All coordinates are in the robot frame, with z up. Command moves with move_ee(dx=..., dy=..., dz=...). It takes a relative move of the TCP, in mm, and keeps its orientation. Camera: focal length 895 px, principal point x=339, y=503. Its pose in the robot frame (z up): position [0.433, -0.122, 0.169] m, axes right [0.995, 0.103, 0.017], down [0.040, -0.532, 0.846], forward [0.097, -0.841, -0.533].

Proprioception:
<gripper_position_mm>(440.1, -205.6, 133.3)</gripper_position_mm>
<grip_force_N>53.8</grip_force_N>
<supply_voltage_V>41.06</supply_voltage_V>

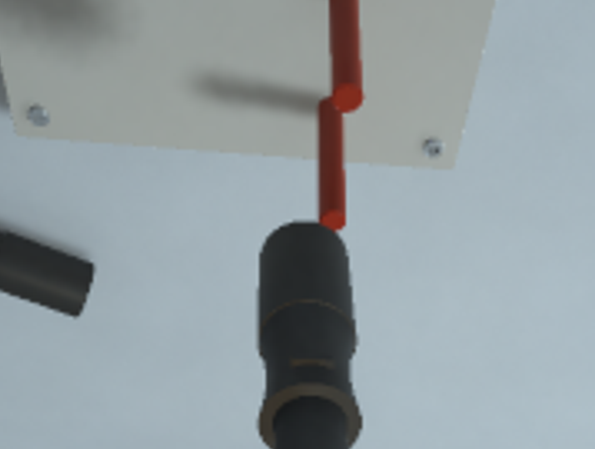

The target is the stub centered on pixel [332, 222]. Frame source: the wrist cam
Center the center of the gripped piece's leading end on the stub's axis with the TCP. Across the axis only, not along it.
move_ee(dx=5.7, dy=-10.4, dz=0.0)
